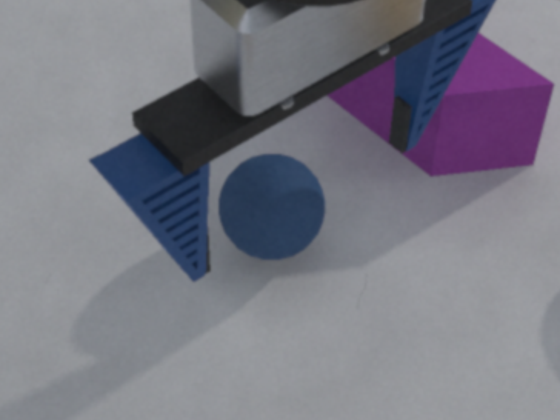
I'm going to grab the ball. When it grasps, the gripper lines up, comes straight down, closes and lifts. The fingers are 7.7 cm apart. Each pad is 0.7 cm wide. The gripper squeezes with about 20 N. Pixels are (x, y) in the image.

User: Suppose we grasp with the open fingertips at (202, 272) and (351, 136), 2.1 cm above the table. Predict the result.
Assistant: It's held firmly, and lifts cleanly.
